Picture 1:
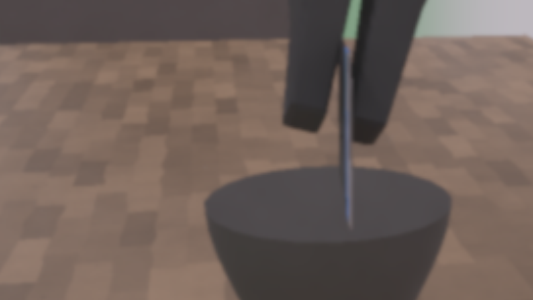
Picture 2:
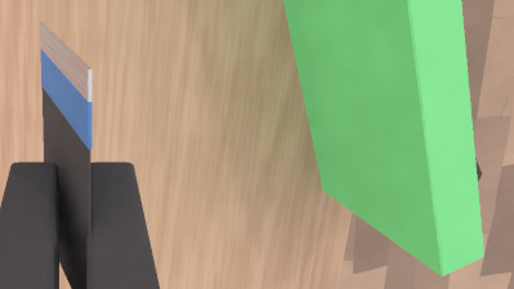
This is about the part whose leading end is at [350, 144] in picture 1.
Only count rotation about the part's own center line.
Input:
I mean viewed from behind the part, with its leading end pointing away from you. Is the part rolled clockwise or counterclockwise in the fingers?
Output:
clockwise

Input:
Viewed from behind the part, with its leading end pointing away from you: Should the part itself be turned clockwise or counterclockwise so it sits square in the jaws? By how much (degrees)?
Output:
counterclockwise, 15°

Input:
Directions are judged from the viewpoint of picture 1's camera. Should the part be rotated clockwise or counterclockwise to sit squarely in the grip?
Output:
clockwise

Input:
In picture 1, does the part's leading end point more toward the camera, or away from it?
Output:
toward

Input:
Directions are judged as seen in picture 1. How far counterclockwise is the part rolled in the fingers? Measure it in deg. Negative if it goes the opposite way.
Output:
15
